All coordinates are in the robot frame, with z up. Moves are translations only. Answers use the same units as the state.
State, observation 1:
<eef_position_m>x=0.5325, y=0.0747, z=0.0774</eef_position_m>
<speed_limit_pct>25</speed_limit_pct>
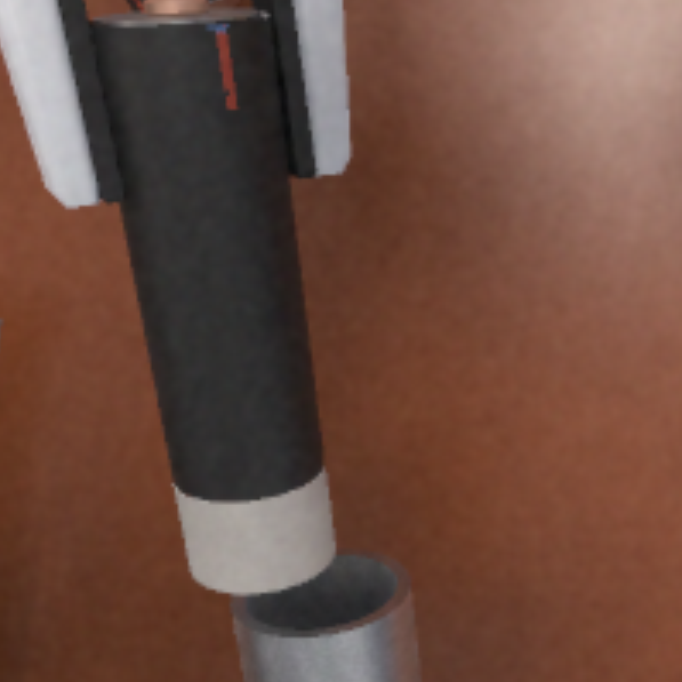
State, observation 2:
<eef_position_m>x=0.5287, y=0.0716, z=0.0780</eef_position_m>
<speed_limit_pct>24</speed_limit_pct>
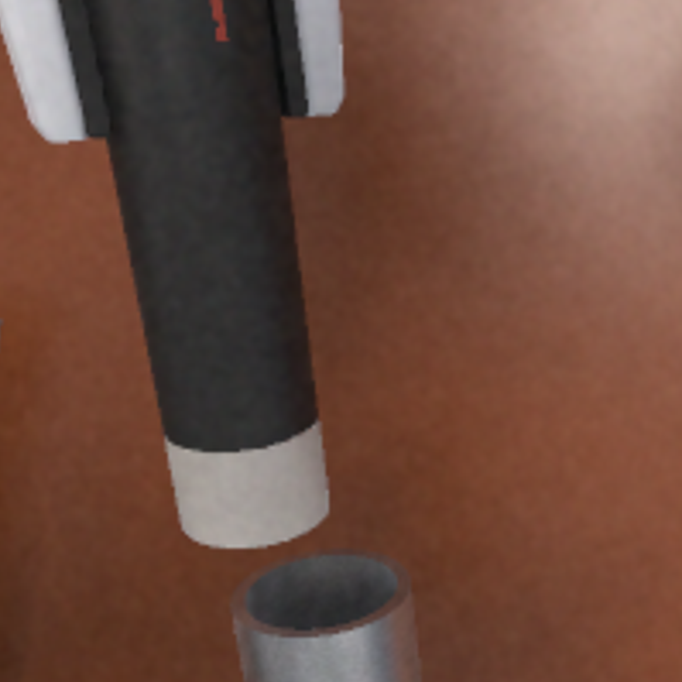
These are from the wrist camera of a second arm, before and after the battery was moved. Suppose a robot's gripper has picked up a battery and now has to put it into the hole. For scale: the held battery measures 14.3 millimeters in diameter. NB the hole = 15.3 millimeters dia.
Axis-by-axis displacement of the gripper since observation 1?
x=-0.0038, y=-0.0031, z=0.0006

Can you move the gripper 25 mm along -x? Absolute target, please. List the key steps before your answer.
Now at x=0.5287, y=0.0716, z=0.0780
Move by x=-0.0250, y=0.0000, z=0.0000
x: 0.5287 - 0.0250 = 0.5037
y: 0.0716 + 0.0000 = 0.0716
z: 0.0780 + 0.0000 = 0.0780
Answer: x=0.5037, y=0.0716, z=0.0780

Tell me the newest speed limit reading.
24%
